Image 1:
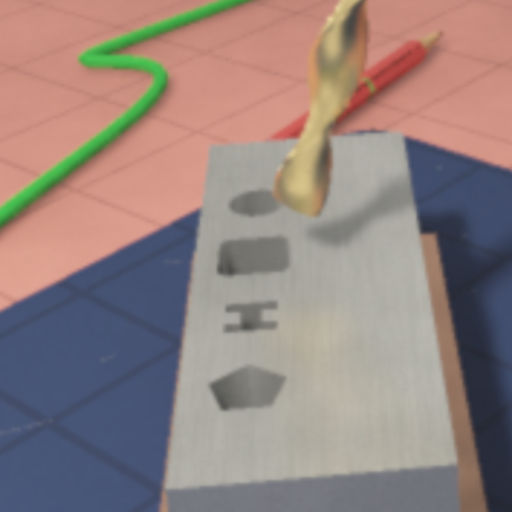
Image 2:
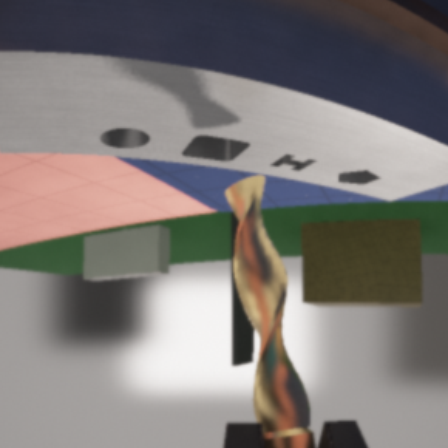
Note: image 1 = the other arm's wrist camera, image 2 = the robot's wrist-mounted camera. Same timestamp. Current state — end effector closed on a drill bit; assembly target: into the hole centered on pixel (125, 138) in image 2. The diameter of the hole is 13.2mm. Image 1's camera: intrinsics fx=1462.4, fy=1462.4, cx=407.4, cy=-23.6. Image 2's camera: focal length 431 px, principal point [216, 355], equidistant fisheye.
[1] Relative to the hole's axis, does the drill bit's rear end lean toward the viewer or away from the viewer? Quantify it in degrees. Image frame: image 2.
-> 17° toward
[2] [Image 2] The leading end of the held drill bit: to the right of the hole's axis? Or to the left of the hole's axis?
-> Right
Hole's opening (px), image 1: [257, 202]
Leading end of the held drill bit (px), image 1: [296, 204]
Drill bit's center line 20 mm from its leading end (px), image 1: [319, 121]
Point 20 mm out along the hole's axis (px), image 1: [250, 125]
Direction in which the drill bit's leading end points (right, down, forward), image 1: [-0.27, 0.92, 0.30]
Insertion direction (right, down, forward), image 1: [0.05, 0.95, 0.32]
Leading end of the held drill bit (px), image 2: [244, 185]
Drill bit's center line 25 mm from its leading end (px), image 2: [261, 275]
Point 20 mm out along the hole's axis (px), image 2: [121, 211]
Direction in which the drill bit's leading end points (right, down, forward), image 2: [-0.12, -0.97, 0.22]
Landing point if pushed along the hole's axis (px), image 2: [243, 137]
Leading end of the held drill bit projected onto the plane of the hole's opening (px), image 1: [301, 261]
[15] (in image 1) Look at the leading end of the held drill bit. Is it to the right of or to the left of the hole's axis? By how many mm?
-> 9 mm right
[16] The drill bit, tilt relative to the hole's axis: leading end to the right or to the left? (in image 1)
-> Left
